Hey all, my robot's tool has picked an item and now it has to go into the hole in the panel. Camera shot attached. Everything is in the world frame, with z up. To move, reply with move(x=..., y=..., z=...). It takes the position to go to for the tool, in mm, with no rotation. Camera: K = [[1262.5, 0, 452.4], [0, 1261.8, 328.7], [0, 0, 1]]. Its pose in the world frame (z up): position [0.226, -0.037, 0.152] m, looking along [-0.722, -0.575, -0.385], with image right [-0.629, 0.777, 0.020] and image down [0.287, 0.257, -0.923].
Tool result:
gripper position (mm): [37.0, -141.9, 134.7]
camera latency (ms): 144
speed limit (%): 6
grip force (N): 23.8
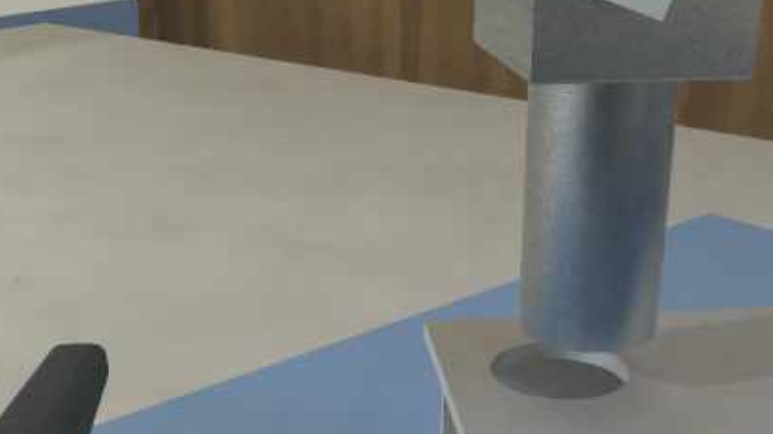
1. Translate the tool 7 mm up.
move(x=37.0, y=-141.9, z=141.7)
